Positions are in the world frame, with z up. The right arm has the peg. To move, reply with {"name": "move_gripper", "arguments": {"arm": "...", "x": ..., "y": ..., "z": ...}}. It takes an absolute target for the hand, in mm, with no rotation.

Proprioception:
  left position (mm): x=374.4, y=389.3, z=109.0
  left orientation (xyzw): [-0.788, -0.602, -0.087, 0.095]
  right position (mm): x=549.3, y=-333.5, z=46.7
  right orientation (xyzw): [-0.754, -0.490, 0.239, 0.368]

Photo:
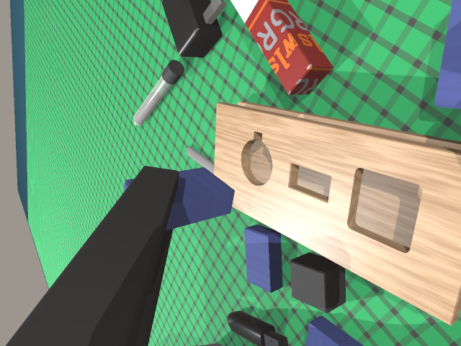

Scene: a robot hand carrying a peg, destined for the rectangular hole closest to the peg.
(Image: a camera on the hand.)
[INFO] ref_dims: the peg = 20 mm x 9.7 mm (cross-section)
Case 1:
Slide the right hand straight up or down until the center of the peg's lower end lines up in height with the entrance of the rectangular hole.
{"name": "move_gripper", "arguments": {"arm": "right", "x": 549.3, "y": -333.5, "z": 7.7}}
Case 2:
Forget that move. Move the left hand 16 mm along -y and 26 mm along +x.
{"name": "move_gripper", "arguments": {"arm": "left", "x": 400.4, "y": 373.3, "z": 109.0}}
